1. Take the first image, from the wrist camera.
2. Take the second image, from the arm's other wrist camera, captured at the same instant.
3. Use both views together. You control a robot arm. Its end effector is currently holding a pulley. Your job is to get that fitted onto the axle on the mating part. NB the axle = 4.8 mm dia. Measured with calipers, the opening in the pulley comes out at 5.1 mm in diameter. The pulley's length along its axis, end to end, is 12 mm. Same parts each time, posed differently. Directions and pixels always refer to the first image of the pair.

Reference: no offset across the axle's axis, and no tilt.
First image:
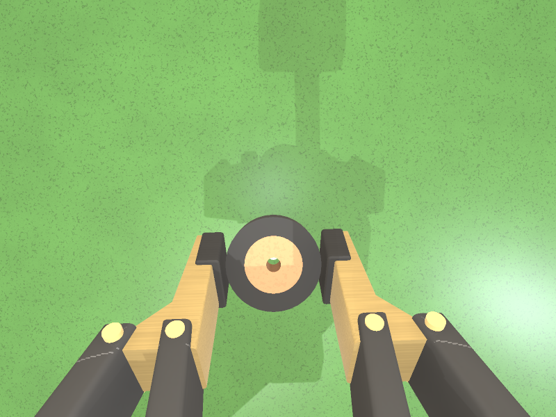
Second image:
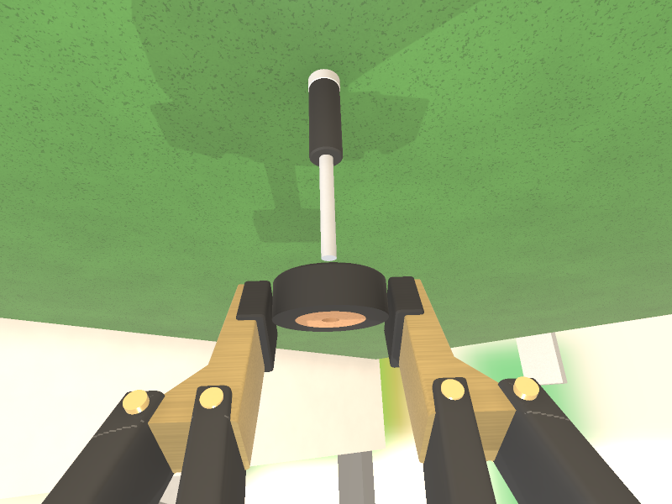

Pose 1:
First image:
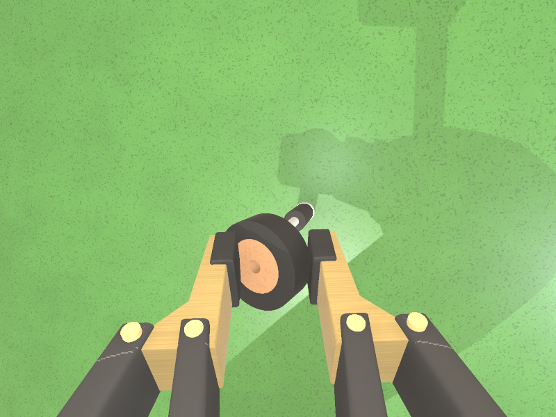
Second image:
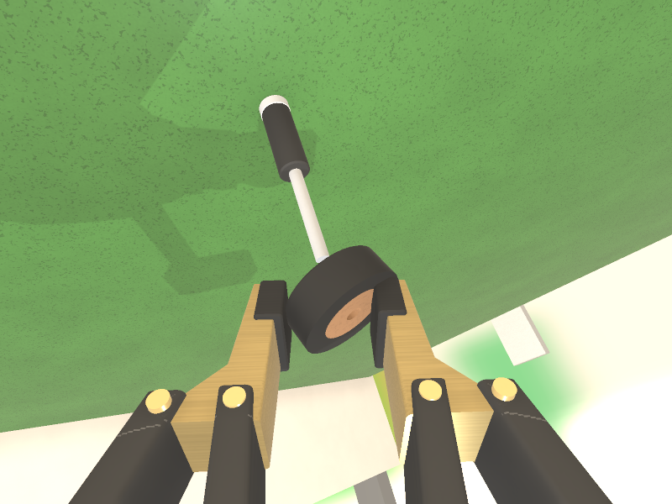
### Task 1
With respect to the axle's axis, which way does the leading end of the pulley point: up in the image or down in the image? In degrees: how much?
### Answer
up, 7 deg

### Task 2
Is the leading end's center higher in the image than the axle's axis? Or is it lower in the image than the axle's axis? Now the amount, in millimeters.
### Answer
lower, 4.4 mm
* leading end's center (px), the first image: [273, 255]

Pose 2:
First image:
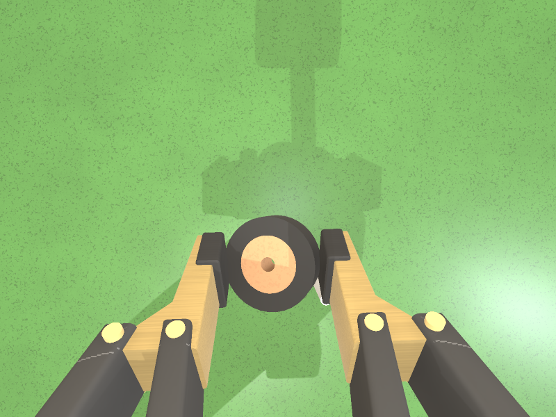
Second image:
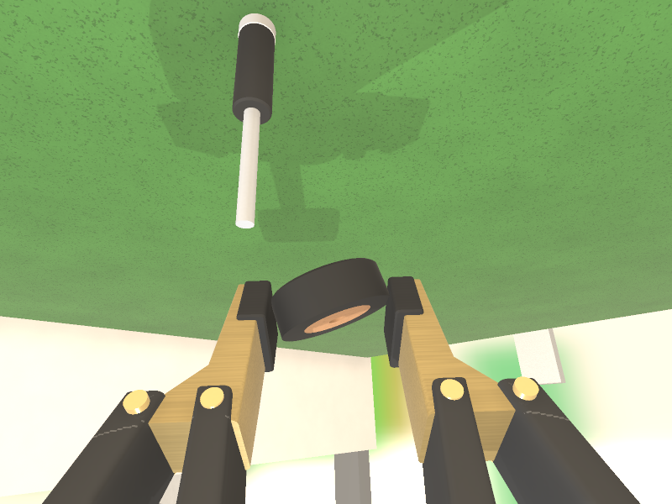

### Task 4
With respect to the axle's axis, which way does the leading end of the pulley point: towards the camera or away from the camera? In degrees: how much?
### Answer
away, 8 deg

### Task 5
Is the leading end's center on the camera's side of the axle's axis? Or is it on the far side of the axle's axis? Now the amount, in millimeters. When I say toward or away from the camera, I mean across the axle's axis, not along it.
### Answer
camera's side, 25.3 mm
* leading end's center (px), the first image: [277, 258]
